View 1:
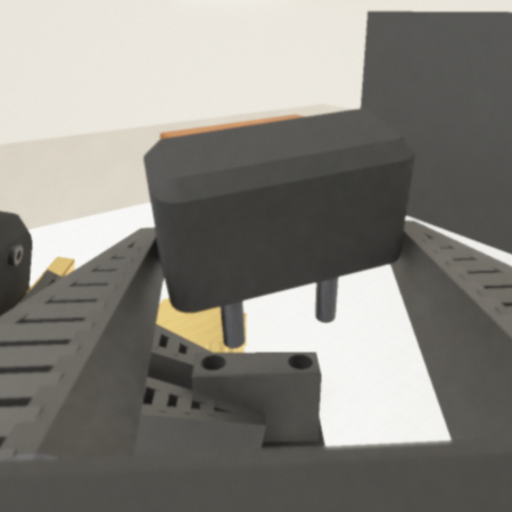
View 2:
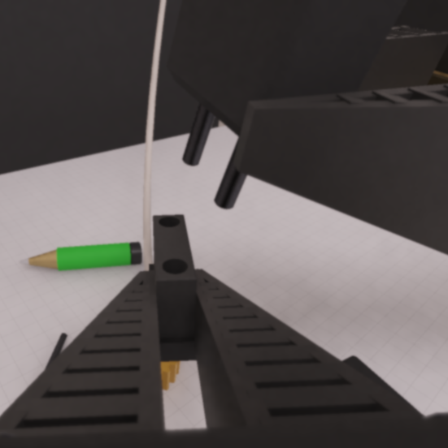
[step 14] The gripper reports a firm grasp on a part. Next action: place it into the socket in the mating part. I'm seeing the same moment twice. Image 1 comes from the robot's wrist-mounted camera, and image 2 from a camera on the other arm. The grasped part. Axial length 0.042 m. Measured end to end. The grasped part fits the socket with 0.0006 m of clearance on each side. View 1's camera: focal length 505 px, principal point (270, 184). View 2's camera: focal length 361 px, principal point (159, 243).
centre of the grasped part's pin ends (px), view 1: (280, 329)
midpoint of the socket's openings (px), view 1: (257, 362)
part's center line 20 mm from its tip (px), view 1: (280, 249)
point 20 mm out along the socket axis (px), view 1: (258, 278)
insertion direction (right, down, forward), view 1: [-0.02, 0.96, 0.27]
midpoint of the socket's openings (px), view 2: (171, 241)
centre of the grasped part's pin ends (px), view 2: (204, 182)
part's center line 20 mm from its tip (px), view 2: (237, 91)
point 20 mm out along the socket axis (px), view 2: (172, 160)
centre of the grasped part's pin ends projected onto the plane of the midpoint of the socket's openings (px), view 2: (202, 231)
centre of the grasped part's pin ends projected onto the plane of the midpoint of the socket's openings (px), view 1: (279, 385)

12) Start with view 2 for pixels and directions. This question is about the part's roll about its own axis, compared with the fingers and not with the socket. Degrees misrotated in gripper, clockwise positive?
-16°

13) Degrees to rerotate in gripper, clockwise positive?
+16°

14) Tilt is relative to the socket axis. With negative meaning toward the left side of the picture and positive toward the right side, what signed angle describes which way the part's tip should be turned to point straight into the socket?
+15°

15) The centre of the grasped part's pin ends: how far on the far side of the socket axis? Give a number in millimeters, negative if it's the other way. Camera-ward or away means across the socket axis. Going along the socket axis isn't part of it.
5

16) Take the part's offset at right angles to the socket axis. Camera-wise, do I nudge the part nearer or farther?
nearer

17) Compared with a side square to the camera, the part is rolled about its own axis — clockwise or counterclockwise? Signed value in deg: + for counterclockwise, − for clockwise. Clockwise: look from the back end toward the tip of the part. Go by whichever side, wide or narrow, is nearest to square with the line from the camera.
32

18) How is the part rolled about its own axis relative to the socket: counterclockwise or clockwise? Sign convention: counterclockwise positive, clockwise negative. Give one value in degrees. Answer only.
16

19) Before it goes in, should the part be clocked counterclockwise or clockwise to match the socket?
clockwise
